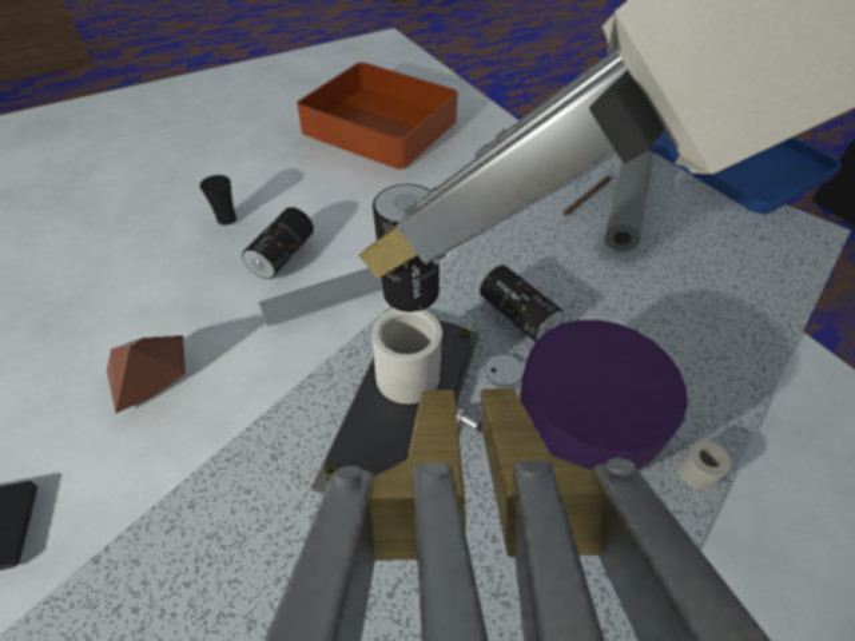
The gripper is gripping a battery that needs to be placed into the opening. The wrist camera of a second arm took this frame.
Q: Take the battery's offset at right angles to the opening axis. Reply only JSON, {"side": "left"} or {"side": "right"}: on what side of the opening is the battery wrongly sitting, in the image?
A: {"side": "right"}

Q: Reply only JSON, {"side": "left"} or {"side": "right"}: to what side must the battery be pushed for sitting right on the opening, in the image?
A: {"side": "left"}

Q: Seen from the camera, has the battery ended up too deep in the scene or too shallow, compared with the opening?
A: Too shallow

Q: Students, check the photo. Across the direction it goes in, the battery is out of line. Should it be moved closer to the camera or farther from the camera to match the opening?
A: Farther

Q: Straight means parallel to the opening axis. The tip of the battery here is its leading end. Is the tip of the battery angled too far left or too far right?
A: Too far right
